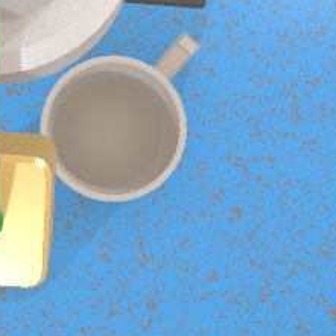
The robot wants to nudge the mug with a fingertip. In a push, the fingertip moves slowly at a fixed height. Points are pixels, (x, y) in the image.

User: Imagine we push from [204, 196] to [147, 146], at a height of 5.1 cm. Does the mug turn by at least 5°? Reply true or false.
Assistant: false
